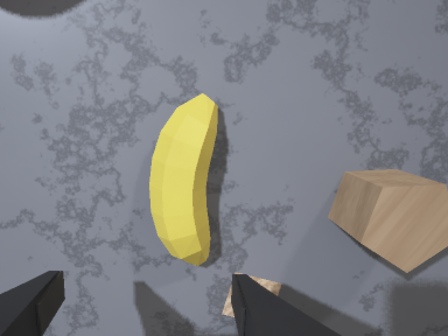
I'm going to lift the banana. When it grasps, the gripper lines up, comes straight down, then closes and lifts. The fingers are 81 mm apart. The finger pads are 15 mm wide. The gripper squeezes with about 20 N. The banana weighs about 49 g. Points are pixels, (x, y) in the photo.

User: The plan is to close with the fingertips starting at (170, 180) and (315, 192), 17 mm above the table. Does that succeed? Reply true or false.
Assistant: false
